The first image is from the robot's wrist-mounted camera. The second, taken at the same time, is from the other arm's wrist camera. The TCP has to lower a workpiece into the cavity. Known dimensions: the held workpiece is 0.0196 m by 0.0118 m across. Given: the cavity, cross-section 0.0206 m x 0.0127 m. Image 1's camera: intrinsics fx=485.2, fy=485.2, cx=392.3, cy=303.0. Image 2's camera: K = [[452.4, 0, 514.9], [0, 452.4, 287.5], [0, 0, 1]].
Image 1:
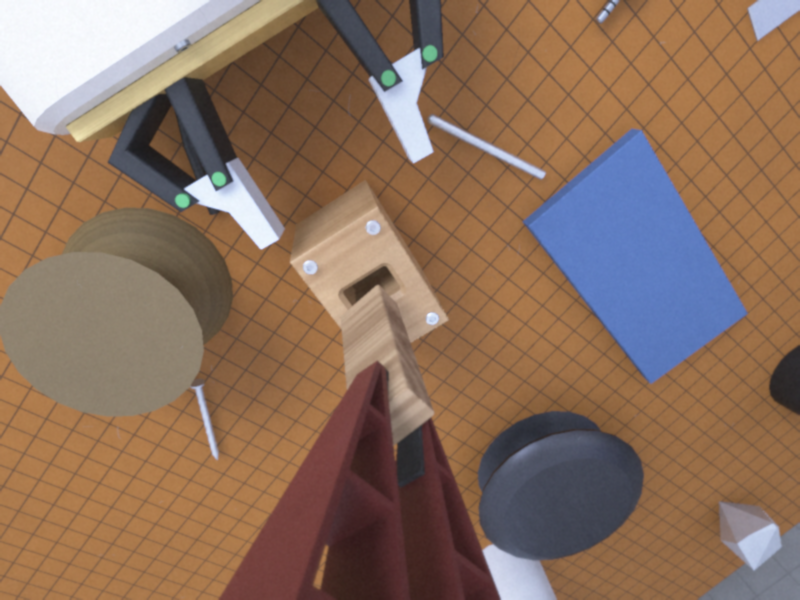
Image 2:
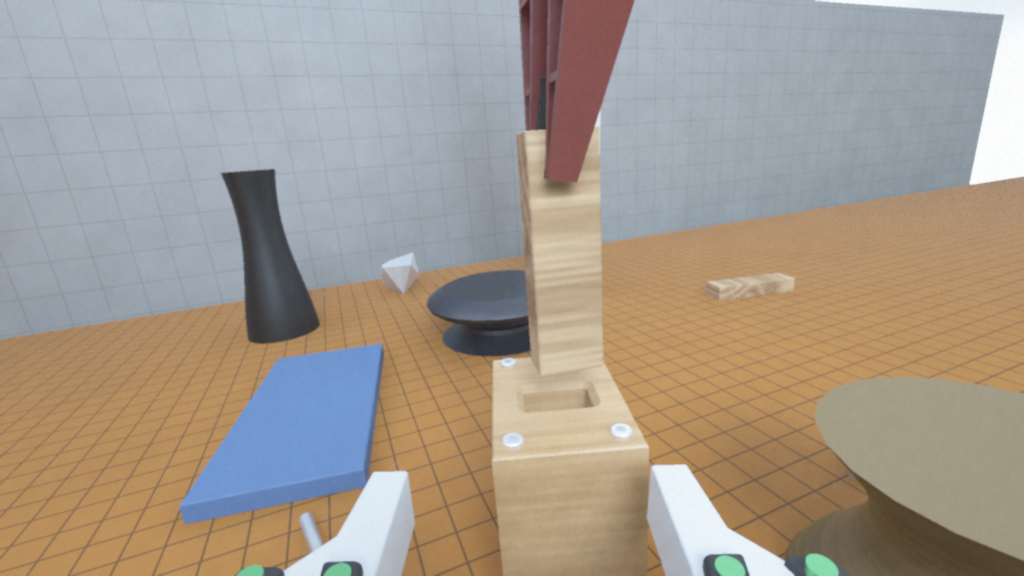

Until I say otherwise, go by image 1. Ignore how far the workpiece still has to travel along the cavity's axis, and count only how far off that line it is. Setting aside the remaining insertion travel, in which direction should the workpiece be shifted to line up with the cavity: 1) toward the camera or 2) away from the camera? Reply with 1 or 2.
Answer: 1

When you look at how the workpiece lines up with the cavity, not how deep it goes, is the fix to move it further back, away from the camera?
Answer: No

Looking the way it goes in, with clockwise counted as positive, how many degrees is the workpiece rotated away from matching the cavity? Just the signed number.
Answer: -10

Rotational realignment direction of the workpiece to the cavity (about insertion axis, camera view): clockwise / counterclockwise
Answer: clockwise

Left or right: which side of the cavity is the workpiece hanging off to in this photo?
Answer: left

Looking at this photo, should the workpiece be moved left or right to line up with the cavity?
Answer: It should be moved right.
